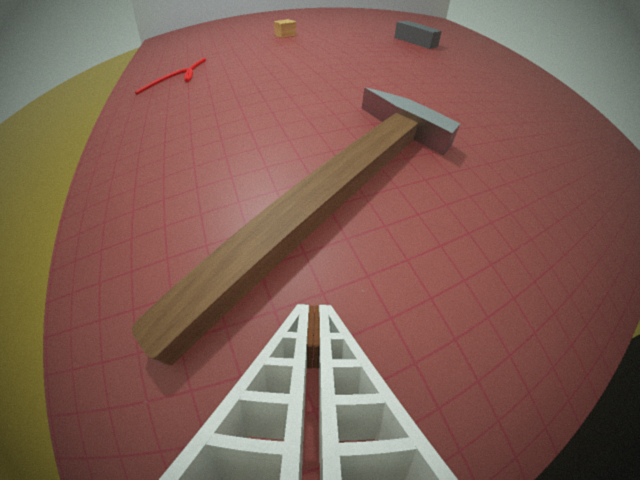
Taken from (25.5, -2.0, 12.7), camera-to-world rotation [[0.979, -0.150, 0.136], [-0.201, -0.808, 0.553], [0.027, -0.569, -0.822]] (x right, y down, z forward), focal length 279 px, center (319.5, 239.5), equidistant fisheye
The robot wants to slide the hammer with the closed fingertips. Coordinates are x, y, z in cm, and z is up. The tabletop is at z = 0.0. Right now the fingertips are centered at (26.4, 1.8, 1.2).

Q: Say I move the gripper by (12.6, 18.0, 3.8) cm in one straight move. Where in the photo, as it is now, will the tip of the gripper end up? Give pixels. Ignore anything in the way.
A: (416, 66)

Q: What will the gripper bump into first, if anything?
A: Nothing
